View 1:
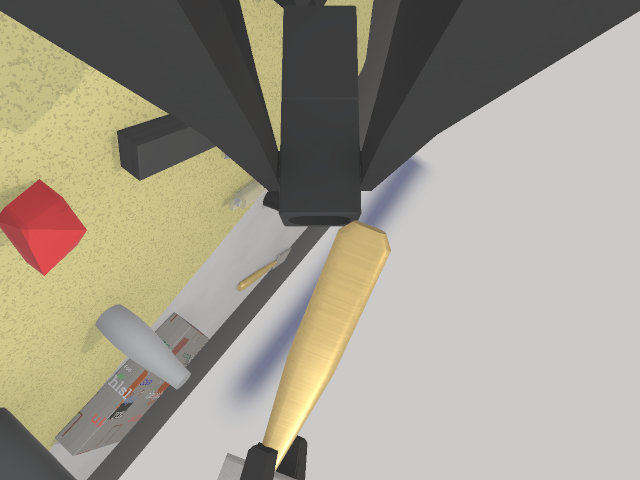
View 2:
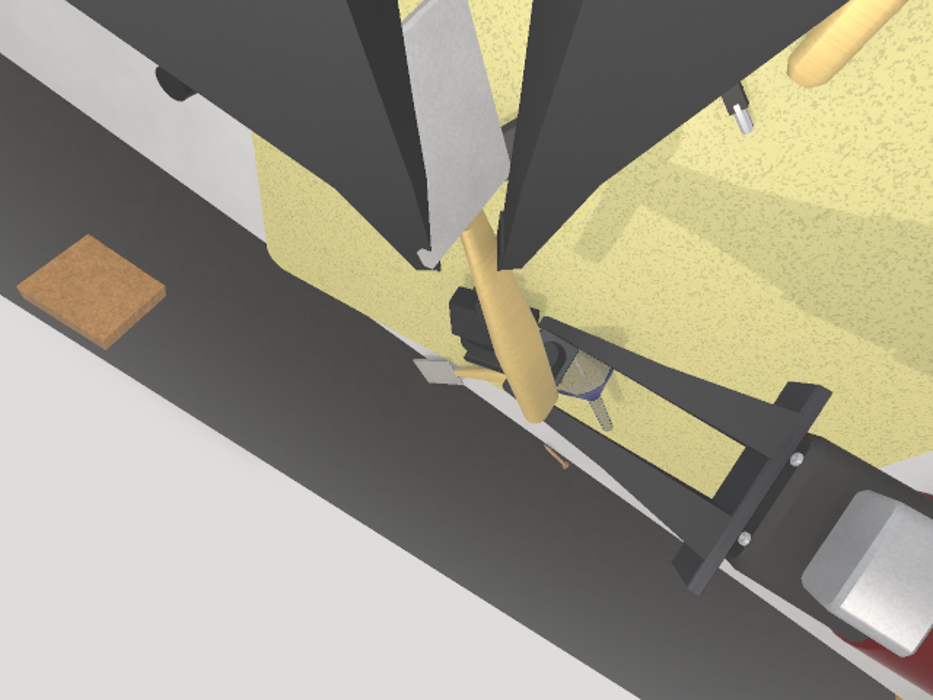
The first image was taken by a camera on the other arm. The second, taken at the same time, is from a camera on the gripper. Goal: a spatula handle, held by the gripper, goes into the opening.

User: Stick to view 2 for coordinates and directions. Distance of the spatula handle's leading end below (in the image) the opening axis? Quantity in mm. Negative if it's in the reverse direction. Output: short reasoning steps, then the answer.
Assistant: Leading end at (543, 408), opening at (545, 365)
Gap along the axis ≈ 3.8 mm
Pushed straight in, it lands at (542, 407)
Its miss has a component of 42.3 px toward the bottom of the picture
Scale that way ≈ 2.62 px/mm
Offset = 42.3 / 2.62 = 16.1 mm
Answer: 16.1
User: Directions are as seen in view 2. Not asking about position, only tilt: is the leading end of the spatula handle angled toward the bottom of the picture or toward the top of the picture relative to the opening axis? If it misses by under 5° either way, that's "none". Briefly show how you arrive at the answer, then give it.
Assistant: Leading end at (543, 408)
50 mm back along its center line: (515, 338)
If it were straight, that would be at (553, 434)
The difference has a component of 93.1 px toward the top of the picture
At about 3.5 px/mm, that's 93.1 / 3.5 = 26.6 mm
Its rear end leans asin(26.6 / 50) = 32° that way, so its leading end points toward the bottom of the picture
Answer: down
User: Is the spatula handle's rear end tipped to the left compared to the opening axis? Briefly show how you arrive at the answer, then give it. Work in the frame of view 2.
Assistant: Leading end at (543, 408)
50 mm back along its center line: (515, 338)
If it were straight, that would be at (553, 434)
The difference has a component of 36.5 px to the left
At about 3.54 px/mm, that's 36.5 / 3.54 = 10.3 mm
Its rear end leans asin(10.3 / 50) = 12° that way, so its leading end points to the right
Answer: yes
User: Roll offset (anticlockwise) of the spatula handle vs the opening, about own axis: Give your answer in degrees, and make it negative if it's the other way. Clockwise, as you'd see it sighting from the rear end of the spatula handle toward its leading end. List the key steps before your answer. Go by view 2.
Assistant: Across its leading end, its midline runs from (536, 419) to (549, 398)
Matched to the opening, that would run from (536, 419) to (550, 398)
So it's rolled about 1° anticlockwise
Answer: 1
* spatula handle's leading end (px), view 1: (370, 227)
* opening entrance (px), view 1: (319, 220)
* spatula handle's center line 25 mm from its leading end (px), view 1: (338, 300)
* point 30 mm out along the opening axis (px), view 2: (551, 370)
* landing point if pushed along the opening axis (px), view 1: (369, 214)
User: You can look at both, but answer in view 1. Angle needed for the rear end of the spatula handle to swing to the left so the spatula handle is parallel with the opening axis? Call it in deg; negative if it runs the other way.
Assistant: -22
